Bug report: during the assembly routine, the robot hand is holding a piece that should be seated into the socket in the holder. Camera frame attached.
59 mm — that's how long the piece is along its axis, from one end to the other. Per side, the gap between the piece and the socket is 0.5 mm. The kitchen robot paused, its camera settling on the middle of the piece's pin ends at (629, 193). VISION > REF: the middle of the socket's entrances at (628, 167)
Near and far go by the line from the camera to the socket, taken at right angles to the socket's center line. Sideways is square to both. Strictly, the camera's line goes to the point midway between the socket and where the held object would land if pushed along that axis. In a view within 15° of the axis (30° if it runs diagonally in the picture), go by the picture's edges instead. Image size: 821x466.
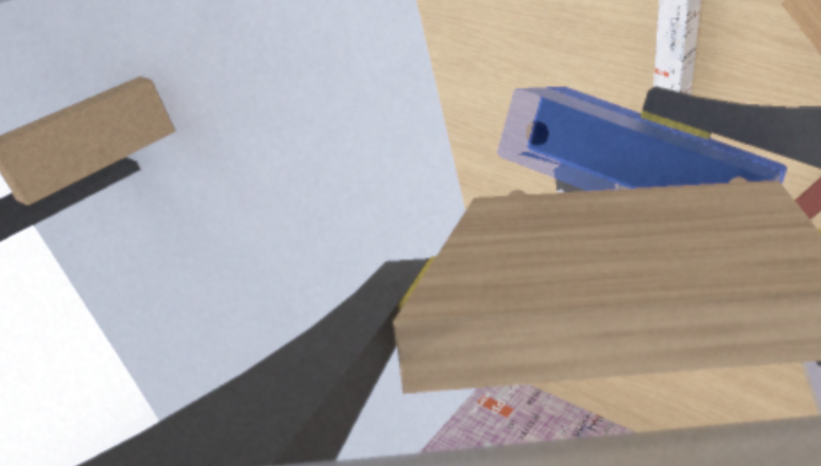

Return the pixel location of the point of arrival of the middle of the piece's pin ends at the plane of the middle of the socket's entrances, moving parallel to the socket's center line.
(642, 187)
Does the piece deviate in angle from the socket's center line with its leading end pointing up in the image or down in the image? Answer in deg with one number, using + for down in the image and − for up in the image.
-15
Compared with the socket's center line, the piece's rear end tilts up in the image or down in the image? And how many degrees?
Down, 15°
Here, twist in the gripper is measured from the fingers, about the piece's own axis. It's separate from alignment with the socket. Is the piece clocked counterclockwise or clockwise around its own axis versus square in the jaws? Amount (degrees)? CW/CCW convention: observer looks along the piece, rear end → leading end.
0°
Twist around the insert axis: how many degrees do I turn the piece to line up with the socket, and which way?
19°, clockwise
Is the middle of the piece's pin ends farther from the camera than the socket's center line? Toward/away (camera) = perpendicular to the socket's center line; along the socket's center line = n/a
No
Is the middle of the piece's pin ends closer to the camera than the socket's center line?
Yes
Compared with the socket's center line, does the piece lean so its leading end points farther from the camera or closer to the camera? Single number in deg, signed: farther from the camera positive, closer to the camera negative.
+16
